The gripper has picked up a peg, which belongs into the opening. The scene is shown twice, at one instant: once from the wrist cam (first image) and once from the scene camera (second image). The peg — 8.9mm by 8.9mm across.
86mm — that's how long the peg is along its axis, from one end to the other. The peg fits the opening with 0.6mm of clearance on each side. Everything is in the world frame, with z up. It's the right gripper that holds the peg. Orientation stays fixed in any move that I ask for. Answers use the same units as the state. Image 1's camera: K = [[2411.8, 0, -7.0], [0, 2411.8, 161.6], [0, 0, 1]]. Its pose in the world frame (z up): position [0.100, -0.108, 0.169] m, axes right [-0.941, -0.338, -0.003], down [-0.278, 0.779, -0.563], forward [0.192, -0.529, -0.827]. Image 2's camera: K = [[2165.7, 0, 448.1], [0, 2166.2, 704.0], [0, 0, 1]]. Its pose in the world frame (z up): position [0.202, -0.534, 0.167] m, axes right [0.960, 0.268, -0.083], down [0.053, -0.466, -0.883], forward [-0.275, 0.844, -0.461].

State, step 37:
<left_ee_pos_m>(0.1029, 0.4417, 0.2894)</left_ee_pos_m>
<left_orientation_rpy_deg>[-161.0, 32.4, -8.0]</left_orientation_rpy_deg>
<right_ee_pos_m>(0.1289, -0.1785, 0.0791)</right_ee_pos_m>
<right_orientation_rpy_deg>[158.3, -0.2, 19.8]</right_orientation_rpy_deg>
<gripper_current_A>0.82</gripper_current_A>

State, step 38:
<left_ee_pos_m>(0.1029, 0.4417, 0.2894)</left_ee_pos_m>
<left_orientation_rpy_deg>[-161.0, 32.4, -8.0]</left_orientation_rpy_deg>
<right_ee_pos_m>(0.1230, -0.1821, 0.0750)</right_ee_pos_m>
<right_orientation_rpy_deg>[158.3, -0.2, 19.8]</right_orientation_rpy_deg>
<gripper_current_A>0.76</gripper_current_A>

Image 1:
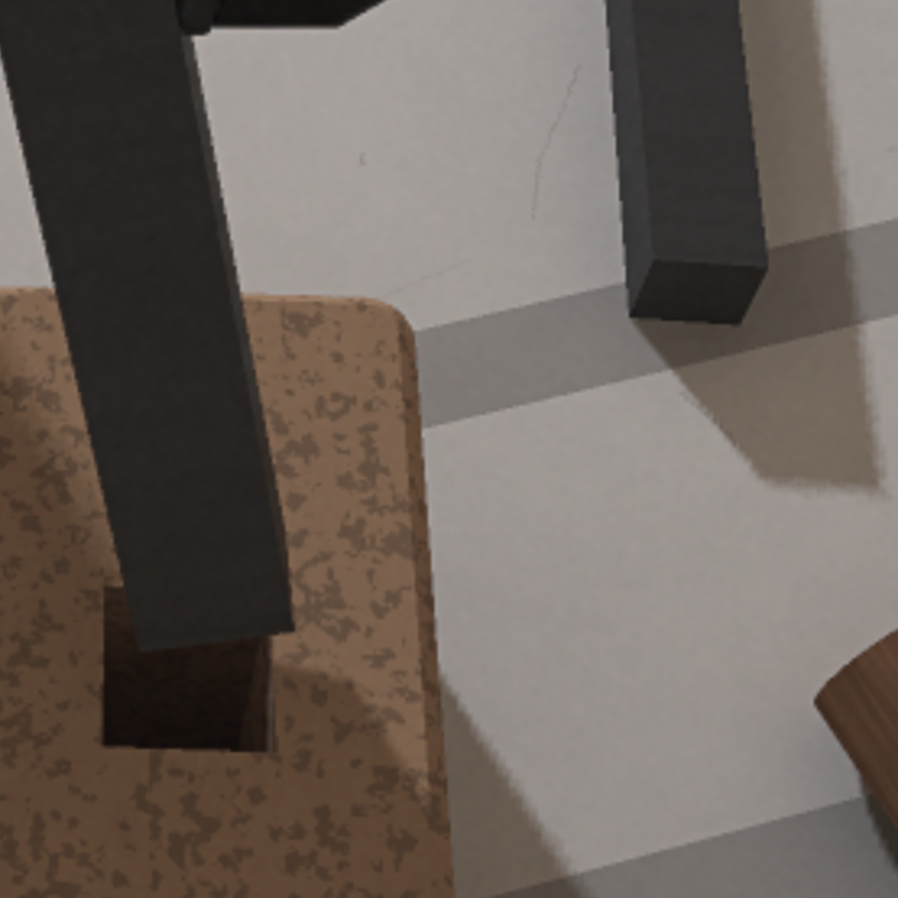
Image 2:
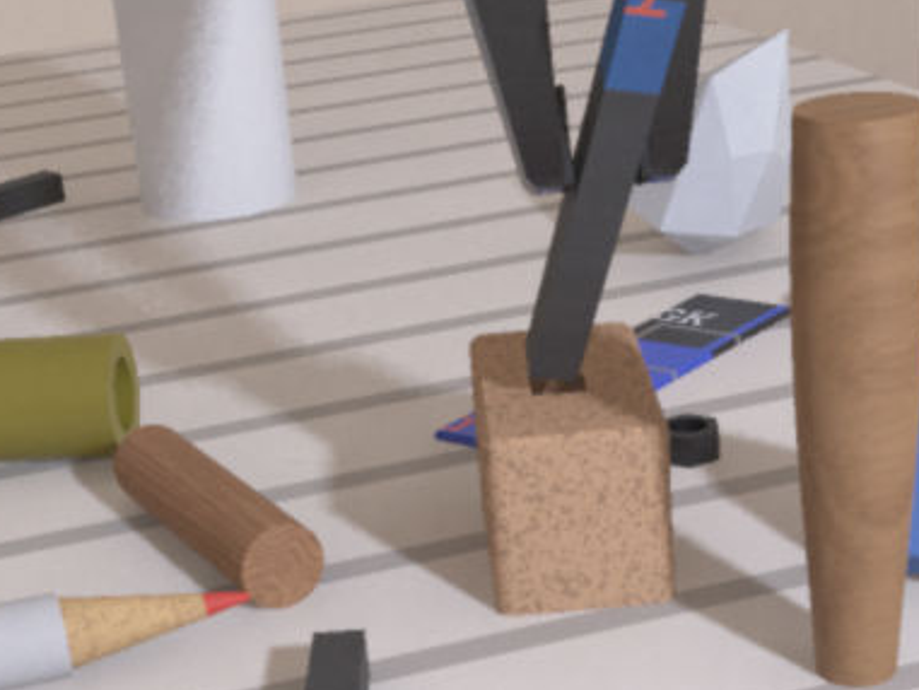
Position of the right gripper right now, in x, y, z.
(0.1230, -0.1821, 0.0750)
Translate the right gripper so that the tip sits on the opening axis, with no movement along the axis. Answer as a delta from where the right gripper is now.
(0.0003, 0.0029, 0.0000)
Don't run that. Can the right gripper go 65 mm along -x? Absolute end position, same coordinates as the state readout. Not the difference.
(0.0580, -0.1821, 0.0750)
